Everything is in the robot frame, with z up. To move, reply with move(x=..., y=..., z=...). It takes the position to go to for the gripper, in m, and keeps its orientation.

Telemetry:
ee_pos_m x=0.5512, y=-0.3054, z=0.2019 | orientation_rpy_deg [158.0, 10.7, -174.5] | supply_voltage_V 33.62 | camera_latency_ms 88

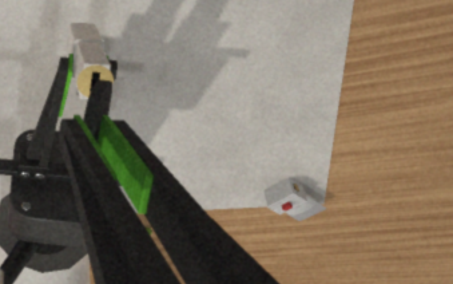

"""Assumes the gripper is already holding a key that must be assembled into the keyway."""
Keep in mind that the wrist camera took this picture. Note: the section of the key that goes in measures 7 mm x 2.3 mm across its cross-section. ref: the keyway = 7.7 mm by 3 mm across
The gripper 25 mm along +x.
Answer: move(x=0.5762, y=-0.3054, z=0.2019)
